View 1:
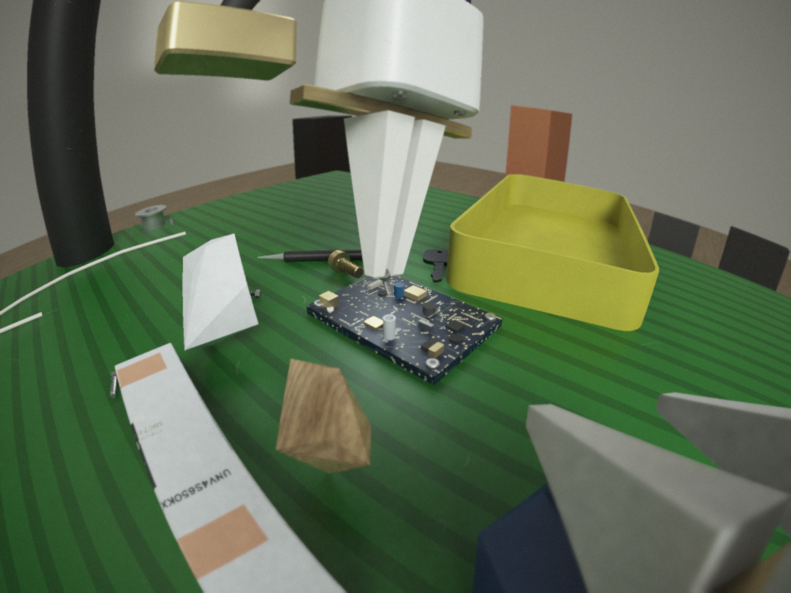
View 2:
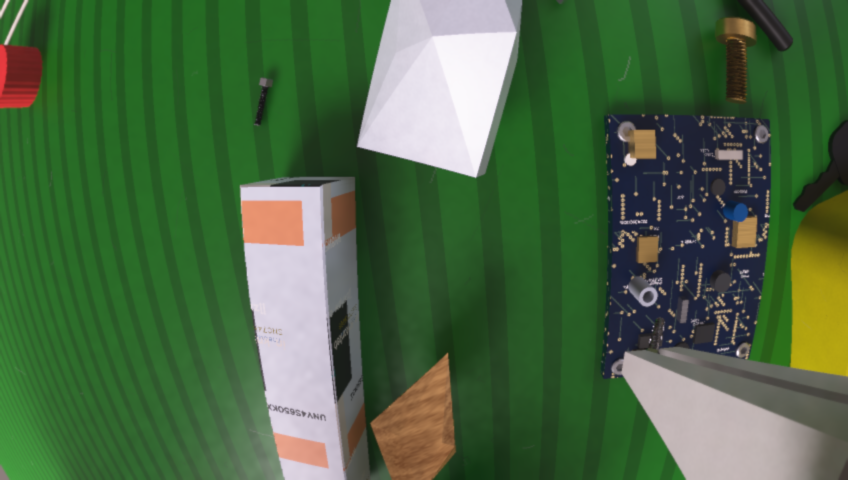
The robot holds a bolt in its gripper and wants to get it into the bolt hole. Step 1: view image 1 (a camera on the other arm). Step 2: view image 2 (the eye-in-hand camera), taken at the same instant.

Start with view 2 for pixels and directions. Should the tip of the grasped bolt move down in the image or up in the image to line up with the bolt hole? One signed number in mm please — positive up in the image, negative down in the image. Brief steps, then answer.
Leading end at (660,321), bolt hole at (648,296)
Gap along the axis ≈ 15.4 mm
Pushed straight in, it lands at (642,301)
Its miss has a component of 5.2 px down in the image
Scale that way ≈ 3.02 px/mm
Offset = 5.2 / 3.02 = 1.7 mm
Answer: 1.7
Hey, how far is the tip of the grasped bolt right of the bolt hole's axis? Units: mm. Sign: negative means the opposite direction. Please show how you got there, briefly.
Leading end at (660,321), bolt hole at (648,296)
Gap along the axis ≈ 15.4 mm
Pushed straight in, it lands at (642,301)
Its miss has a component of 4.9 px left
Scale that way ≈ 2.81 px/mm
Offset = 4.9 / 2.81 = 1.7 mm
Answer: -1.7
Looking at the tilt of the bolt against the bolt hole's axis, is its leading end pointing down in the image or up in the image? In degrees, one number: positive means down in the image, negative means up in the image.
-17
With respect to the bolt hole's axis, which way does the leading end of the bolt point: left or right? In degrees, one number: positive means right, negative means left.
26
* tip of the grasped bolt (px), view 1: (389,292)
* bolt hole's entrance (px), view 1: (389,317)
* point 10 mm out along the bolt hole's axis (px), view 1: (389,300)
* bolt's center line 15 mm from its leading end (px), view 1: (384,275)
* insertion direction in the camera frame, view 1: [-0.01, 0.87, 0.49]
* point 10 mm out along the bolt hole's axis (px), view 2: (659,308)
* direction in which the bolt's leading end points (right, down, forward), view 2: [0.57, -0.45, 0.69]
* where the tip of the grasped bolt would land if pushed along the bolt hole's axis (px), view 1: (389,320)
